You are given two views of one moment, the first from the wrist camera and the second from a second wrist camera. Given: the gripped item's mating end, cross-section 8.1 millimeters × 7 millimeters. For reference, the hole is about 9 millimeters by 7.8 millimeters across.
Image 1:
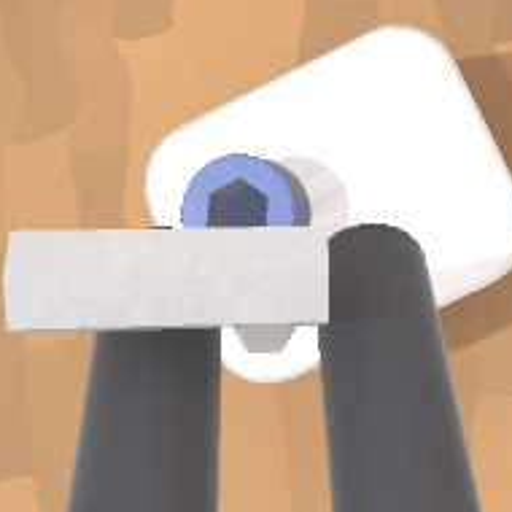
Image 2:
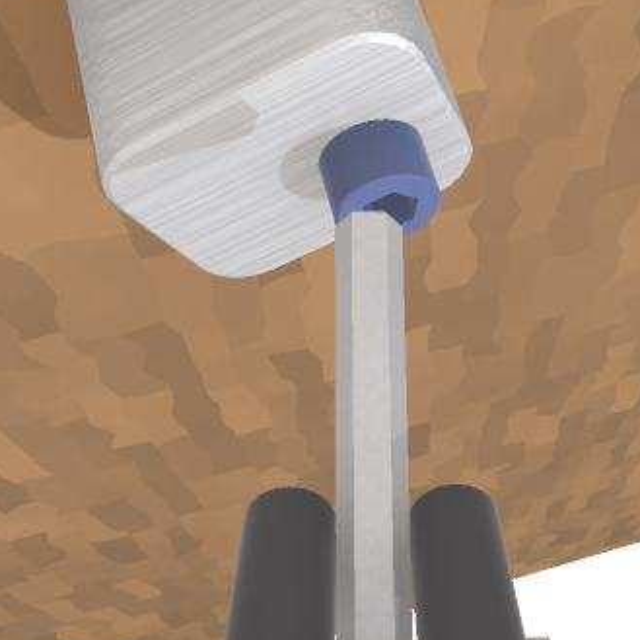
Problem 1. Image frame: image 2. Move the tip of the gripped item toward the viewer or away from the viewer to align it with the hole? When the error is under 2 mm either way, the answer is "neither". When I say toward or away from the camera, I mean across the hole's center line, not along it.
away
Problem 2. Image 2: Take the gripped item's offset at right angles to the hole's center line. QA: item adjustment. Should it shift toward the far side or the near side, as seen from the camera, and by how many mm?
Far side, 14 mm
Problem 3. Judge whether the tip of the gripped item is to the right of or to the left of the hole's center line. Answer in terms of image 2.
left
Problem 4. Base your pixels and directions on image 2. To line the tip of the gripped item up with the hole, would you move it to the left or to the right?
right
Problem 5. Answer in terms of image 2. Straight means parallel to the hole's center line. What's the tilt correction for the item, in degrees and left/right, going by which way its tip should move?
15° left
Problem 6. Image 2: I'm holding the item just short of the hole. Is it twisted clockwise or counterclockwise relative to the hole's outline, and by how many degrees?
Clockwise, 24 degrees.
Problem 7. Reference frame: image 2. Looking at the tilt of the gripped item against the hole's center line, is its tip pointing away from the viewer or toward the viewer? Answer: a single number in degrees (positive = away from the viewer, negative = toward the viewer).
-4
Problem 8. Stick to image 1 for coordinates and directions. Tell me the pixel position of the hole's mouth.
[237, 212]
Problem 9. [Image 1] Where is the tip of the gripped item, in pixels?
[263, 323]
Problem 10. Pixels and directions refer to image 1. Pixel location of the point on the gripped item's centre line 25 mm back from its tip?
[266, 306]
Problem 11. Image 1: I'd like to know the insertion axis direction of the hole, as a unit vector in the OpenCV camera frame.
[0.14, 0.10, 0.99]
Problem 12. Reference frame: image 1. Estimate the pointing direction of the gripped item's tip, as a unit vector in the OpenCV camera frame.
[-0.10, 0.22, 0.97]
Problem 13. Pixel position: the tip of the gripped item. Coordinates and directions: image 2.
[368, 223]
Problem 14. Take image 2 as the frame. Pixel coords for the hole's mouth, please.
[389, 212]
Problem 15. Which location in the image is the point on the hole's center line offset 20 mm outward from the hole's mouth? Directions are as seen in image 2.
[428, 335]
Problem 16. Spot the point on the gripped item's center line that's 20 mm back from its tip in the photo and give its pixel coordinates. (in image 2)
[370, 379]
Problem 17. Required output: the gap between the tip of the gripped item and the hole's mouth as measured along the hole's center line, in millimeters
10
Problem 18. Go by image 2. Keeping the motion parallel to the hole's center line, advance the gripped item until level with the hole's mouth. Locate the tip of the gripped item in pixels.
[348, 156]
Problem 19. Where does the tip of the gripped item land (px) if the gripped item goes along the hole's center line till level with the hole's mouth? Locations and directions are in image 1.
[282, 318]
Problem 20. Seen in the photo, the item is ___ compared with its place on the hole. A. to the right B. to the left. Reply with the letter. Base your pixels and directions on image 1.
A
